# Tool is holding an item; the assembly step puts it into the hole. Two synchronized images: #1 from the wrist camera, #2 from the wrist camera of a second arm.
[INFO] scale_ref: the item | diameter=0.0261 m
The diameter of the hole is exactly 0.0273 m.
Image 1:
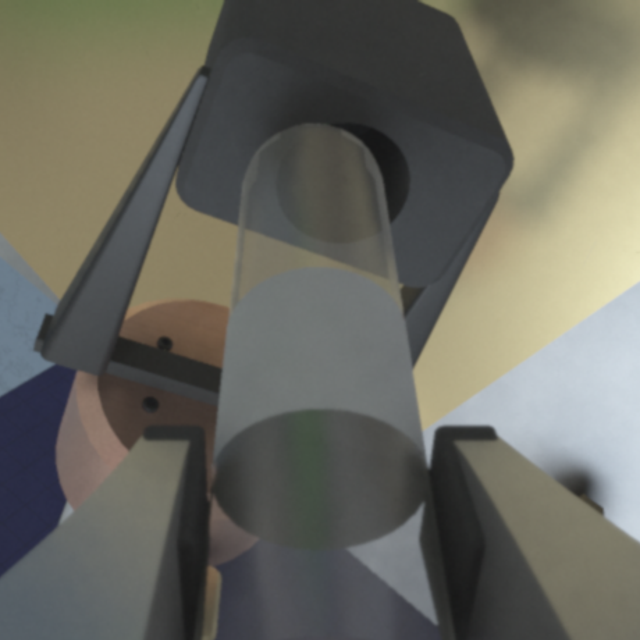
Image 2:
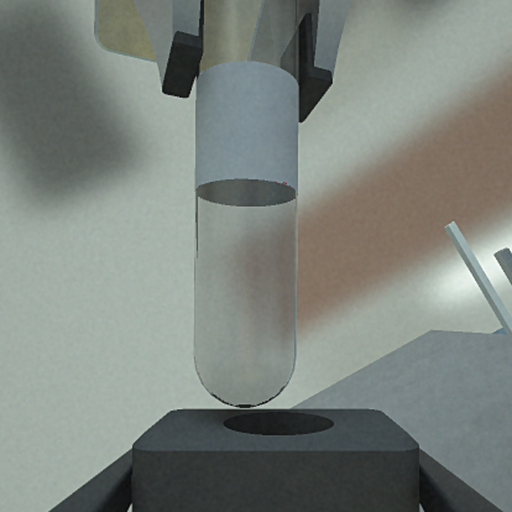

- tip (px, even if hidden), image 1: (311, 164)
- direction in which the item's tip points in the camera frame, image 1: [0.03, -0.67, 0.74]
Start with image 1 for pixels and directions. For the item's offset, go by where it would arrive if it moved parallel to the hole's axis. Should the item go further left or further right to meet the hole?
right
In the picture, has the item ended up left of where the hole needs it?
Yes
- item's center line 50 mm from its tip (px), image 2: (246, 210)
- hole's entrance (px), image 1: (342, 186)
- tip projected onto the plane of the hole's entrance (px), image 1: (311, 156)
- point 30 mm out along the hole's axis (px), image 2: (278, 301)
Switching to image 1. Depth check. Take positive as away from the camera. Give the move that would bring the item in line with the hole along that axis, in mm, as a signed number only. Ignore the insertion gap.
+7
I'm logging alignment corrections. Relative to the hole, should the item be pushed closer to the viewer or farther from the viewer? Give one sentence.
It should be pushed farther from the viewer.
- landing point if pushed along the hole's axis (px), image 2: (245, 419)
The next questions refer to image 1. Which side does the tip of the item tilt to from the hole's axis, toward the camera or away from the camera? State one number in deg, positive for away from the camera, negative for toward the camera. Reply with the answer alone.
0
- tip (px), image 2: (245, 406)
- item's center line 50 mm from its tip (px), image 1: (315, 323)
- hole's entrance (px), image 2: (278, 422)
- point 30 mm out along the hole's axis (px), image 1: (348, 269)
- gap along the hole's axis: 3 mm
